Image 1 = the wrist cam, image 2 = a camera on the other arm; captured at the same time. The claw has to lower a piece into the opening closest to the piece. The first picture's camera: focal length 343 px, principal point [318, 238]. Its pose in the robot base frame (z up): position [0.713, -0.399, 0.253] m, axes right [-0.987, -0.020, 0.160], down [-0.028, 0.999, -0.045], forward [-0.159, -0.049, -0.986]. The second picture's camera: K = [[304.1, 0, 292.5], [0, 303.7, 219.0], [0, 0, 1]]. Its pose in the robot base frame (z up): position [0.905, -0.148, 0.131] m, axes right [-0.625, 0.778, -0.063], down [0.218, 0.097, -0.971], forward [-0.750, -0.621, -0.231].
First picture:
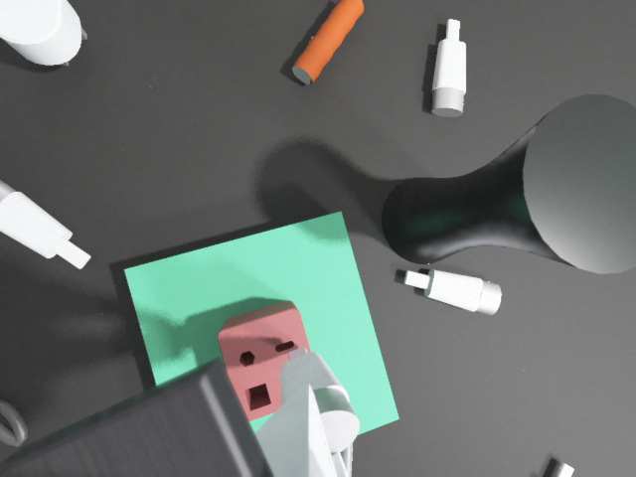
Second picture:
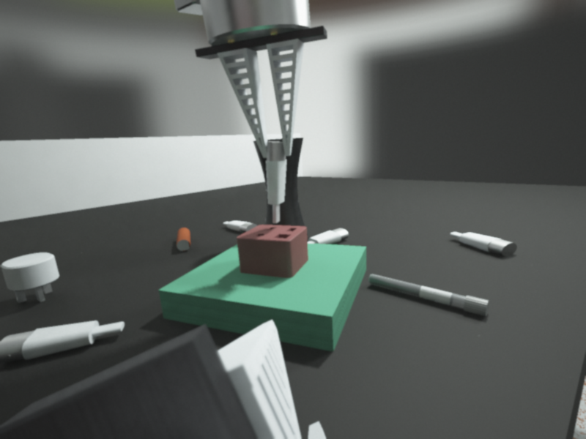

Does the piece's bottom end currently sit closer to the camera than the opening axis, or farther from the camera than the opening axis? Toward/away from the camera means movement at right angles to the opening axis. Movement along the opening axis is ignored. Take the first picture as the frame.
Farther

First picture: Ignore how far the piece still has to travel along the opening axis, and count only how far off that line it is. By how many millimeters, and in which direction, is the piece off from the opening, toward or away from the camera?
3.8 mm away from the camera

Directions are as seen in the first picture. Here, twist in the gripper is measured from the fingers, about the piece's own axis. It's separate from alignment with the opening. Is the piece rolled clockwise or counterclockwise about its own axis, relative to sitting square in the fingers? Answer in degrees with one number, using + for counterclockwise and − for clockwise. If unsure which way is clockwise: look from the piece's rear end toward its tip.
-7.0

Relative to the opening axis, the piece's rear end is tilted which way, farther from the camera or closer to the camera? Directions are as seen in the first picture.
Farther

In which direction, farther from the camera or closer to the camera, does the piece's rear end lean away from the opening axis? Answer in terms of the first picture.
Farther

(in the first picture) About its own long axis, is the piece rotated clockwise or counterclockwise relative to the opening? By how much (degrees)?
Counterclockwise, 1.9 degrees

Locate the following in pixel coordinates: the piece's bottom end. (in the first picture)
[296, 352]

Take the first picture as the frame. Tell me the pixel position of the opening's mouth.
[284, 346]

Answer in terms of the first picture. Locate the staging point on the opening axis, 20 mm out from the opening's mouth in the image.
[287, 356]

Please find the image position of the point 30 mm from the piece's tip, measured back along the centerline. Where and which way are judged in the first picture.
[304, 376]

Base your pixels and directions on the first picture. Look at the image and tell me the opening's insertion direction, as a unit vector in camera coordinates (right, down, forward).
[-0.16, 0.04, 0.99]

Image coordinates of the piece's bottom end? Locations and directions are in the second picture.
[276, 221]

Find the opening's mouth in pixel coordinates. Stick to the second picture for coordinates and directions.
[270, 228]

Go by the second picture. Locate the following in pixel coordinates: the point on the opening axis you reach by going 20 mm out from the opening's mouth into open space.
[269, 208]

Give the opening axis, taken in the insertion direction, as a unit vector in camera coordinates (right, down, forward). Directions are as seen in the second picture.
[0.06, 0.97, 0.23]

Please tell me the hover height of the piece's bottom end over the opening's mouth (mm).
5.5 mm

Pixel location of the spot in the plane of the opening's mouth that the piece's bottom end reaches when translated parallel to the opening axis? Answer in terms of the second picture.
[276, 227]

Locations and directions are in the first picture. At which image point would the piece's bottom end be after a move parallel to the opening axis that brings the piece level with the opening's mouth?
[296, 349]
